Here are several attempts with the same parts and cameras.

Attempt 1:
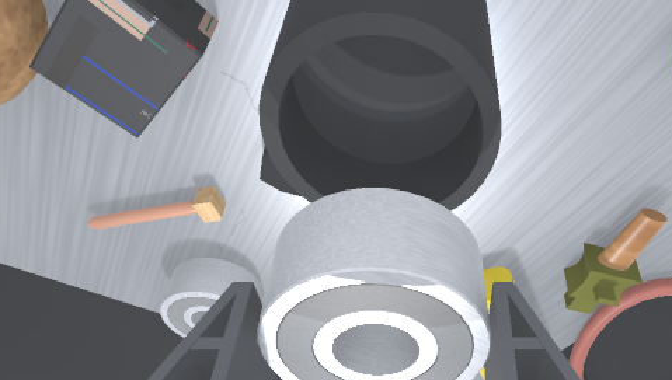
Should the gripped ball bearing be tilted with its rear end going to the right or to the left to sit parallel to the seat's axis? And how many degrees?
Left, 1°

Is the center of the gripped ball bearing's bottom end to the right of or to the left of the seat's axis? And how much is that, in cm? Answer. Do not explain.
Right, 0.14 cm

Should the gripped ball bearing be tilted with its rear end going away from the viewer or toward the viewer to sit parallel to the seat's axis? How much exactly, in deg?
Away, 3°

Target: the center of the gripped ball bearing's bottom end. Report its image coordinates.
(379, 272)

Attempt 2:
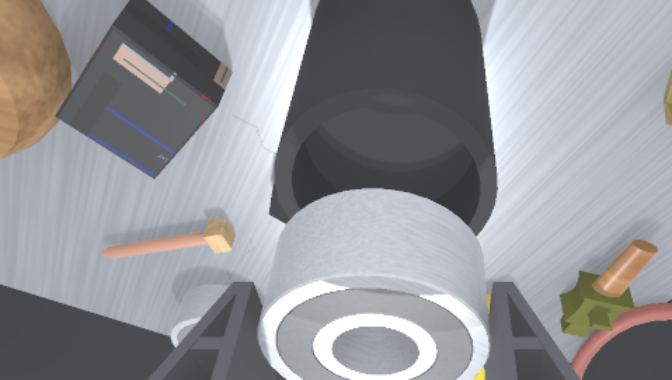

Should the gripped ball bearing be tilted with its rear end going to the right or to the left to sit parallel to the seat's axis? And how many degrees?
0°

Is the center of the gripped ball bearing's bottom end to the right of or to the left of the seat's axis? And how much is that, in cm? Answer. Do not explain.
0.00 cm

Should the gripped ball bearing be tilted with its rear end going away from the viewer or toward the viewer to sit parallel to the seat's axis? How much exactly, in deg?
0°

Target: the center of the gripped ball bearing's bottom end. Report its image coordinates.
(381, 271)

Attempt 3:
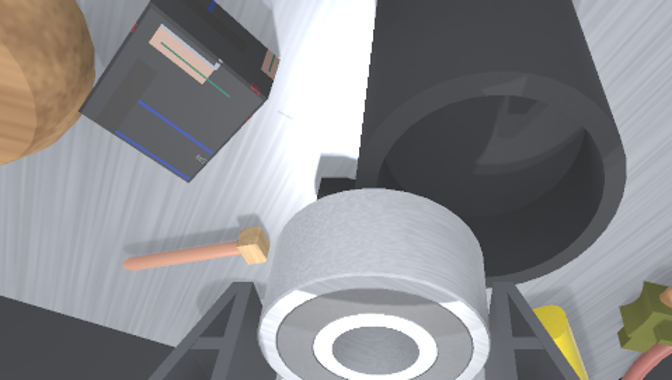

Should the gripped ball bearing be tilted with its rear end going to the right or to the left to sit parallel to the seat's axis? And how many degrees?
0°

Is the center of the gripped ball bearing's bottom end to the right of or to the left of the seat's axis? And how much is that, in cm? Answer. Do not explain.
Left, 1.75 cm

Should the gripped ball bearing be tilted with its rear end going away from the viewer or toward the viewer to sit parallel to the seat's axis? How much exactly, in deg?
0°

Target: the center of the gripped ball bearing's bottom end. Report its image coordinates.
(380, 271)

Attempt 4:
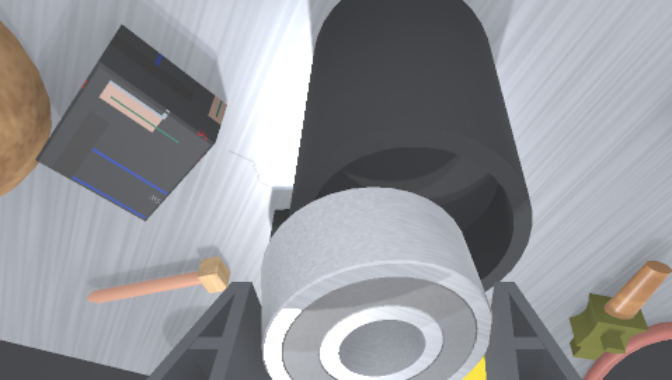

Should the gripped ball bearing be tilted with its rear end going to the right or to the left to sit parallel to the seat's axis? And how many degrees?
Left, 8°

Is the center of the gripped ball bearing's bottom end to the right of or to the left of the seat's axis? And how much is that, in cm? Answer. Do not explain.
Left, 0.76 cm

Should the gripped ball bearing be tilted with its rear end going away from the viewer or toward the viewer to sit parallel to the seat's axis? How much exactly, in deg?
Away, 3°

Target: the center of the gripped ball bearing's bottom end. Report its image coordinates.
(368, 275)

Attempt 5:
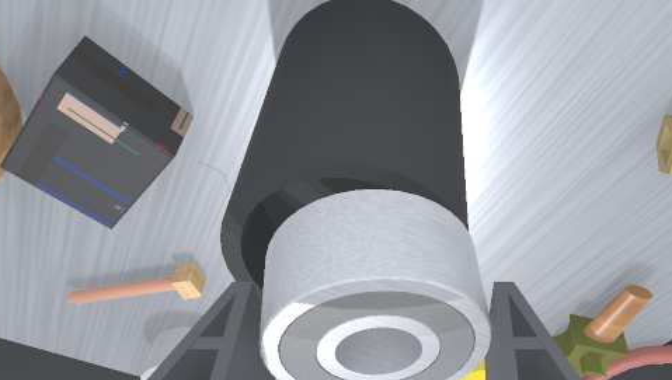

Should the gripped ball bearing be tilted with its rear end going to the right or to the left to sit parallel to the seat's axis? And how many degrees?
Left, 7°

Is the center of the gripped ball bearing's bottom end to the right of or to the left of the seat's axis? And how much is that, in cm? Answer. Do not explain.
Right, 0.43 cm

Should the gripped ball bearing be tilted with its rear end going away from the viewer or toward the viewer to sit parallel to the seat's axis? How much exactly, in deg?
Toward, 2°

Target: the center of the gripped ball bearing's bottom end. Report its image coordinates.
(373, 270)

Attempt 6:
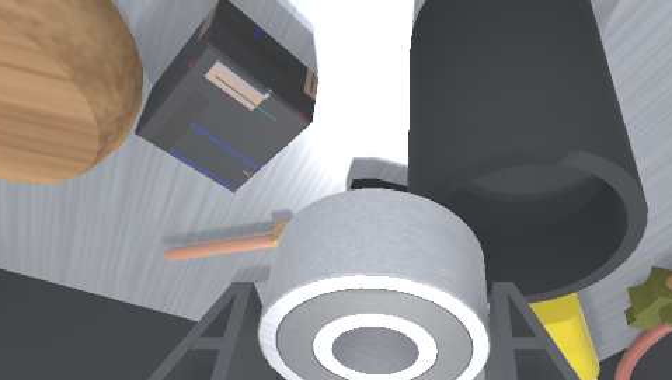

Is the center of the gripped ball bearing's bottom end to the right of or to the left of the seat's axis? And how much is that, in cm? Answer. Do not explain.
Left, 2.46 cm

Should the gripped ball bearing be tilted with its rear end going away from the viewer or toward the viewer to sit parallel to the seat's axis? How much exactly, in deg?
Away, 6°

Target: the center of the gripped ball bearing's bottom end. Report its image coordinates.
(381, 271)
